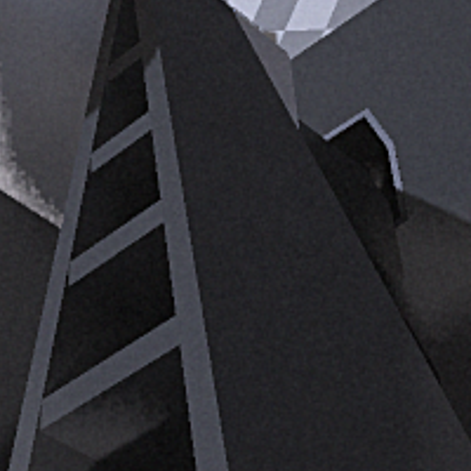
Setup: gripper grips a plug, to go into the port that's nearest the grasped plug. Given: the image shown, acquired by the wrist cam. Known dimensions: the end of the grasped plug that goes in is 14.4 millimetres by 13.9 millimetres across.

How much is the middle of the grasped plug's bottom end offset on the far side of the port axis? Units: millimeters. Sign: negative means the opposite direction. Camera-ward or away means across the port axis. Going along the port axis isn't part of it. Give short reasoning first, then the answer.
Tip at (339, 249), port at (337, 191)
Gap along the axis ≈ 1.7 mm
Pushed straight in, it lands at (350, 257)
Its miss has a component of 47.2 px to the near side
Scale that way ≈ 6.46 px/mm
Offset = 47.2 / 6.46 = 7.3 mm
=> -7.3

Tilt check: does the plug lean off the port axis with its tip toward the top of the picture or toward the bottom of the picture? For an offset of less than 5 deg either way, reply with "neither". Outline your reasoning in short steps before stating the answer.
Tip at (339, 249)
30 mm back along its center line: (122, 94)
If it were straight, that would be at (122, 94)
The difference has a component of 0.0 px toward the top of the picture
At about 11.2 px/mm, that's 0.0 / 11.2 = 0.0 mm
Its rear end leans asin(0.0 / 30) = 0° that way
=> neither

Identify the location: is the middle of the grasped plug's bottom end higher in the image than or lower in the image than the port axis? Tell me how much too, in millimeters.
4.7 mm lower

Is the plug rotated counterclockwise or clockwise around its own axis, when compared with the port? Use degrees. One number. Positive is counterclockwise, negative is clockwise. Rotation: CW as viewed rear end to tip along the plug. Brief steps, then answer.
Across its tip, its midline runs from (287, 281) to (393, 216)
Matched to the port, that would run from (287, 280) to (394, 217)
So it's rolled about 1° counterclockwise
=> +1

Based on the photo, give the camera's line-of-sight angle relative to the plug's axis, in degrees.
50
